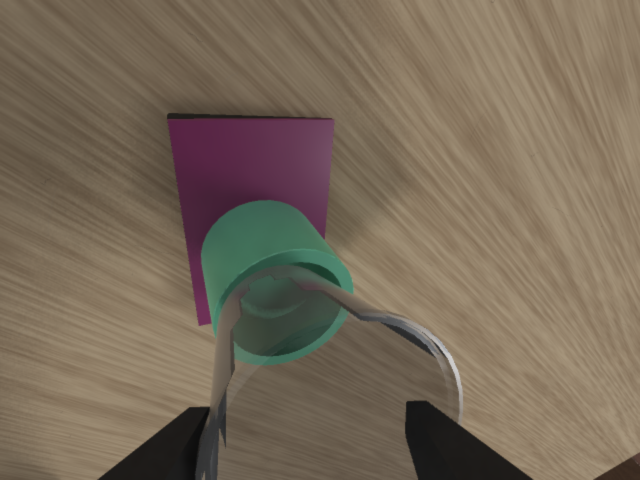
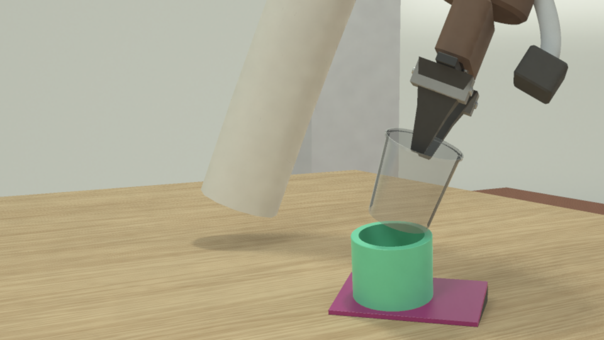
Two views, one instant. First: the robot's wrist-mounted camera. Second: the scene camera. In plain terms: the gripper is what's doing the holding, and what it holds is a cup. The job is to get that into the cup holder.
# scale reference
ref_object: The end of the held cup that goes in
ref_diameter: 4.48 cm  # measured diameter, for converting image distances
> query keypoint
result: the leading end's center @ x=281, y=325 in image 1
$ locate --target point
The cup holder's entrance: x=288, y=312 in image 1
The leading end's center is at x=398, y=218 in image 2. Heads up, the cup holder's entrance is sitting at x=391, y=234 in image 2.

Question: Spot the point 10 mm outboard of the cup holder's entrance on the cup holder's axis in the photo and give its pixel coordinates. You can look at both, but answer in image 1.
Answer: x=296, y=329

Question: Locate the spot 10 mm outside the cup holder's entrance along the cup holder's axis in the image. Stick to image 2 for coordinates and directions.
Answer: x=391, y=221

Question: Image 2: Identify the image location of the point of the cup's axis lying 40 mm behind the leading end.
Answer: x=415, y=168

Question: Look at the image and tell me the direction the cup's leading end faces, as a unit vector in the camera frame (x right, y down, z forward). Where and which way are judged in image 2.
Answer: [-0.27, 0.91, 0.32]

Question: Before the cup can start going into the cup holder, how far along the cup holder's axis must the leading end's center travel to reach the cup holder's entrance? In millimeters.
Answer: 10.0 mm

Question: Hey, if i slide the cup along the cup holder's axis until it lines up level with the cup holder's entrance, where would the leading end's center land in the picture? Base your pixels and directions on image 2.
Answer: x=398, y=232

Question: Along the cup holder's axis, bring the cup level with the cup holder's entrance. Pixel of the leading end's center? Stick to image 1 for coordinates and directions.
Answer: x=274, y=307

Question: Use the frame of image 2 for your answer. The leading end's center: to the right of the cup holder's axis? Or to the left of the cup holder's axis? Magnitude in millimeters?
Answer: right, 5.2 mm

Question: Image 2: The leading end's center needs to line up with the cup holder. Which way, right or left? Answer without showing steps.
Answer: left

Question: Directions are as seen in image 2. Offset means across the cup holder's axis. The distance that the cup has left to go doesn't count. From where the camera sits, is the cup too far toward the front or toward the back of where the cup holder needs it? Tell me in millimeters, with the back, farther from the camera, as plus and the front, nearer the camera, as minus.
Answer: +5.0 mm

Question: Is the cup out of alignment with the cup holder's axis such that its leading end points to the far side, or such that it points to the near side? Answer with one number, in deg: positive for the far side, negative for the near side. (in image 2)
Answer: 1

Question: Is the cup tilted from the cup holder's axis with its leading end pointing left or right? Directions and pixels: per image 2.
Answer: left

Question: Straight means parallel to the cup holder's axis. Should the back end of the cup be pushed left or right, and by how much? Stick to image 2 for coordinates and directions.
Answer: Left, 19°
